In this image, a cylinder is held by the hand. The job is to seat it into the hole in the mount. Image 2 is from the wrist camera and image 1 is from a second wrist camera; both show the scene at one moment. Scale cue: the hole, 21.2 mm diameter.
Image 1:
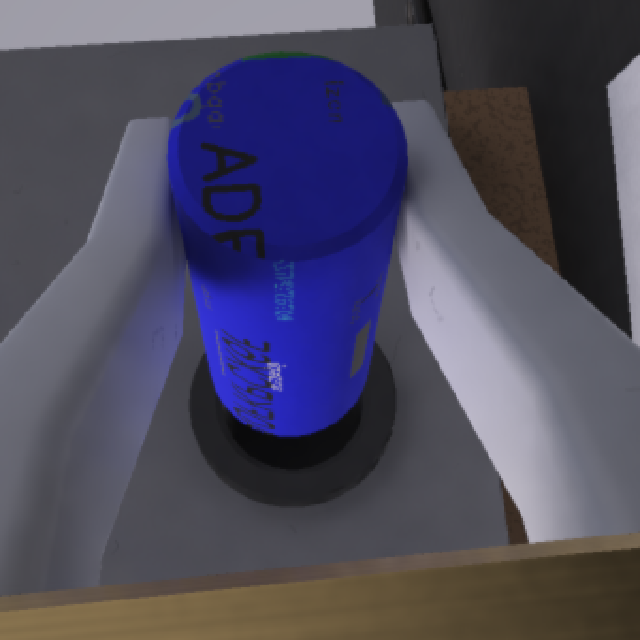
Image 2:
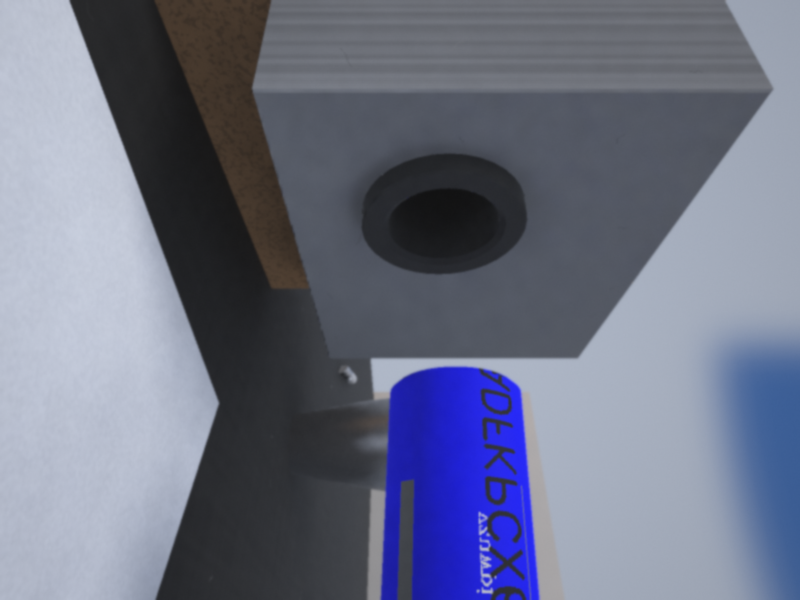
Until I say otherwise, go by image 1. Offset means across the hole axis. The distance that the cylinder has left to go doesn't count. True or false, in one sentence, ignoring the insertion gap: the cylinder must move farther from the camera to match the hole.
True, it must move farther from the camera.

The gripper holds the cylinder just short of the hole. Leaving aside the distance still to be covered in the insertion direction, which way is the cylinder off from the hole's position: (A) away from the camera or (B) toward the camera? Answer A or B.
B

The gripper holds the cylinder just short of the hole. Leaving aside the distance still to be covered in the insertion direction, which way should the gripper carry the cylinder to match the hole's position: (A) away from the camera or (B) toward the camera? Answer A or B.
A

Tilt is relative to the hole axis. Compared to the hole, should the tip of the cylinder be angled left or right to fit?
Right.

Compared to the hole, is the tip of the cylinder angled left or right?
Left.

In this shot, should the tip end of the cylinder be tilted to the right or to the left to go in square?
It should be tilted to the right.
